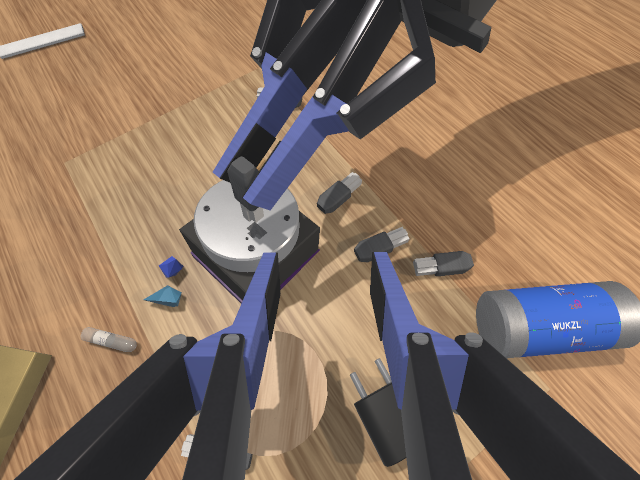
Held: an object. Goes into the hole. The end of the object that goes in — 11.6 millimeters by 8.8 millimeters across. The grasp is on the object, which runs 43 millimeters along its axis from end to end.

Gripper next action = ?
It's lined up and straight, so slide it straight in.
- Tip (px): [253, 214]
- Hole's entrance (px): [256, 230]
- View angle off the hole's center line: 32.0°
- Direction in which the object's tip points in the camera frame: [-0.05, 0.49, 0.87]
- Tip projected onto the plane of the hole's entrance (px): [256, 230]
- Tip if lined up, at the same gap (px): [253, 214]
